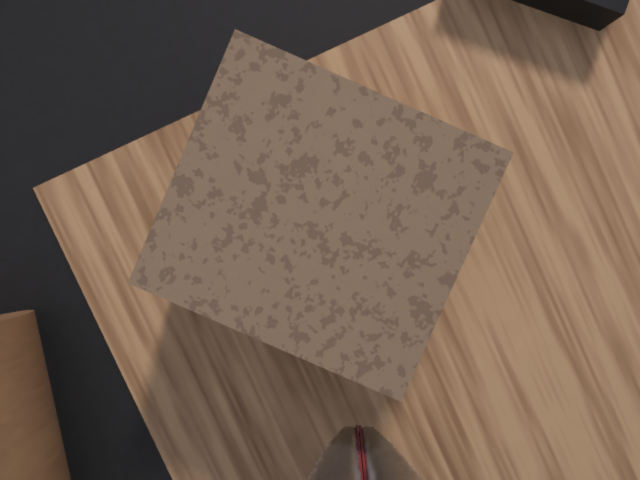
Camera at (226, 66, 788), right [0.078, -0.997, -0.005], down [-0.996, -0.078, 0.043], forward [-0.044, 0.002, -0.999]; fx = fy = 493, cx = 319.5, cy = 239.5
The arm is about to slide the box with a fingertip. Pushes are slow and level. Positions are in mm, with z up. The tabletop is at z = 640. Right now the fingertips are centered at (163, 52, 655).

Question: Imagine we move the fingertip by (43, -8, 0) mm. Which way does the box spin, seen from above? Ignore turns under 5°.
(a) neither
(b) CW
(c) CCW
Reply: c
